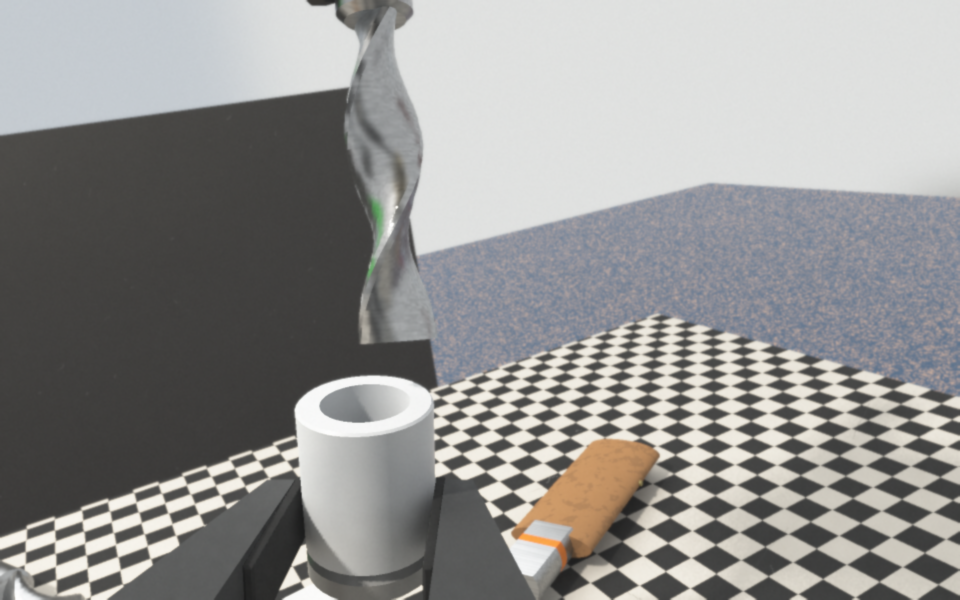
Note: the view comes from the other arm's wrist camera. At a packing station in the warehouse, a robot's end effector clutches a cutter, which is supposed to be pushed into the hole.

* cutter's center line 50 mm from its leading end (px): (376, 35)
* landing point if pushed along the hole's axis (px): (400, 394)
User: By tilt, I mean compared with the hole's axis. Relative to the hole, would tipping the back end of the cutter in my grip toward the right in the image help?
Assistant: Yes
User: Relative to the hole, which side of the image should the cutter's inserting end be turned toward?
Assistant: Left
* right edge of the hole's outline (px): (410, 399)
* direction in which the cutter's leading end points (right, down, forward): [0.08, 1.00, -0.03]
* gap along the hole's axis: 9 mm
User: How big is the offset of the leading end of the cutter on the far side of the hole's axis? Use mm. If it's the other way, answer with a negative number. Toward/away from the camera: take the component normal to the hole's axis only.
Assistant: 2
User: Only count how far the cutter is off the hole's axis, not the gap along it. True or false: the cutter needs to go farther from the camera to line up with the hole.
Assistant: False
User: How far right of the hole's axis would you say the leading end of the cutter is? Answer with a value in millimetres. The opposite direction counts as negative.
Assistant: 6
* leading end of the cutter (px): (398, 341)
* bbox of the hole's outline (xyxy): [319, 384, 410, 422]
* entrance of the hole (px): (365, 402)
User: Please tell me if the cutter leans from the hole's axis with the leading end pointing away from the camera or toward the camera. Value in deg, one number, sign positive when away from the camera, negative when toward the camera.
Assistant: -20
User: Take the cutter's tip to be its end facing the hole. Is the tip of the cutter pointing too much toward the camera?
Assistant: Yes
